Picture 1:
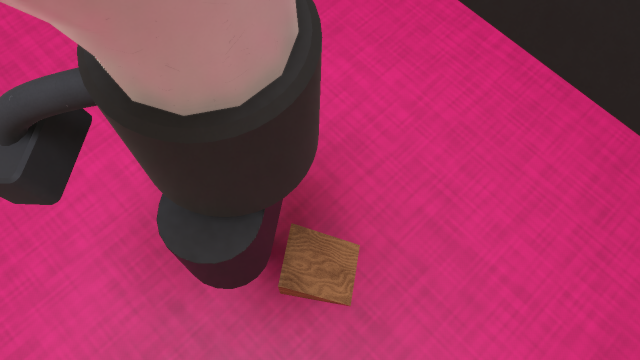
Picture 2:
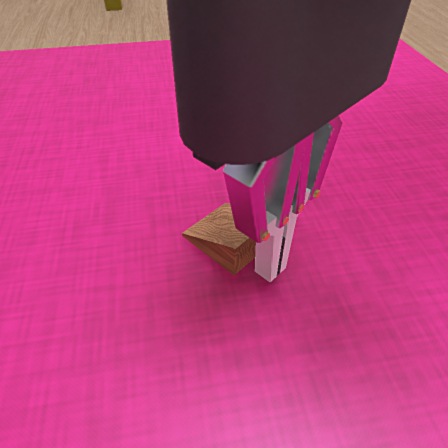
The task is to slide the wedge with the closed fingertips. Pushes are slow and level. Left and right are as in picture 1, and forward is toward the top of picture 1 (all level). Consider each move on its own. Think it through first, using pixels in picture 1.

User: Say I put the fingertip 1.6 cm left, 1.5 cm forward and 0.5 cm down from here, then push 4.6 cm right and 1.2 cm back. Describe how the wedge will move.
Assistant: Center of mass: (311, 264)
Path: (243, 225) to (306, 241)
Looking along the push, its line passes 1.7 cm left of the center of mass.
Pushing on the left turns it clockwise.
Answer: It slides, and turns clockwise by about 20° (seen from above).

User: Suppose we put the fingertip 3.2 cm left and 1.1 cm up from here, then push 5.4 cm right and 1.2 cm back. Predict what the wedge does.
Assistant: Center of mass: (311, 264)
Path: (216, 239) to (293, 256)
The line of the push goes through the center of mass.
That leaves almost no lever to turn it.
Answer: It slides along with almost no turn.
